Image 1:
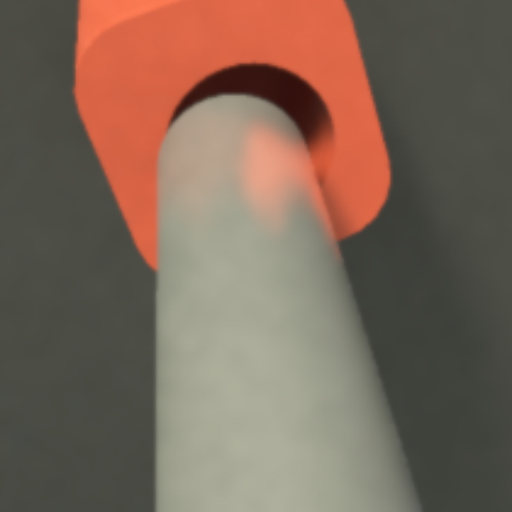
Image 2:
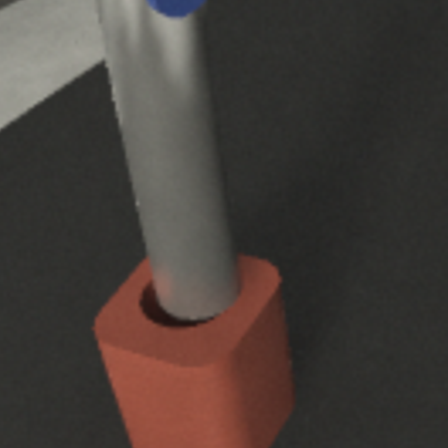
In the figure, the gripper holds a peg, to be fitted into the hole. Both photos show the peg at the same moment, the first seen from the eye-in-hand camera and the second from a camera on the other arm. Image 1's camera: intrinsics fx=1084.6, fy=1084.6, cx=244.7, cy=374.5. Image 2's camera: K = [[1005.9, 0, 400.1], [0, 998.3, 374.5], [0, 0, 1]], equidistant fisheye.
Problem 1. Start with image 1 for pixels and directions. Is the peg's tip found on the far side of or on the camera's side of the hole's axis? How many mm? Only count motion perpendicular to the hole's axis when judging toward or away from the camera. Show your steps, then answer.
Image 1: leading end at [233, 169], hole at [250, 148]
Image 2: leading end at [199, 288], hole at [187, 294]
Let g be the gap along the axis, d the offset away from image 1's camera, and s the offset to the right in image 1
s ≈ -3.2 mm
In image 1 it looks 2.1 mm out along the axis: 0.38 g + 0.92 d + 0.02 s = 2.1
In image 2 it looks 0.8 mm out along the axis: 0.76 g + 0.48 d + 0.43 s = 0.8
Solving: g = 1.9 mm, d = 1.6 mm
Answer: 1.6 mm to the far side

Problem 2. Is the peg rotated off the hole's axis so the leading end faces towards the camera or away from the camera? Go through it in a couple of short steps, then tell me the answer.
If it were straight, the peg would be seen about 23° from end-on
It's seen about 22° from end-on
Its rear end leans 23 - 22 = 1° towards the camera, so its leading end points away from the camera
Answer: away

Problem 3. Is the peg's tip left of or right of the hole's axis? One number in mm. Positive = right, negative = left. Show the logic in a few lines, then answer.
Leading end at [233, 169], hole at [250, 148]
Gap along the axis ≈ 1.8 mm
Pushed straight in, it lands at [232, 164]
Its miss has a component of 22.3 px left
Scale that way ≈ 6.95 px/mm
Offset = 22.3 / 6.95 = 3.2 mm
Answer: -3.2

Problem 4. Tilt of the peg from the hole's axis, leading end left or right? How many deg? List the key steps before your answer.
Leading end at [233, 169]
50 mm back along its center line: [260, 350]
If it were straight, that would be at [282, 355]
The difference has a component of 19.0 px left
At about 9.55 px/mm, that's 19.0 / 9.55 = 2.0 mm
Its rear end leans asin(2.0 / 50) = 2° that way, so its leading end points right
Answer: 2 degrees right
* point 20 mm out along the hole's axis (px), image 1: [268, 206]
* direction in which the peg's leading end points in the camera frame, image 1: [-0.07, -0.54, 0.84]
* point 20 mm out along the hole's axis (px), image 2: [173, 233]
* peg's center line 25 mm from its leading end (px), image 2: [185, 212]
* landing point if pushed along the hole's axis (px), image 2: [200, 294]

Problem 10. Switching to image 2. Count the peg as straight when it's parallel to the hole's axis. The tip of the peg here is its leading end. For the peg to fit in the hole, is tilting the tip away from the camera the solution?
No

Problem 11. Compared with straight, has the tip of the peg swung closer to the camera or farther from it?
farther
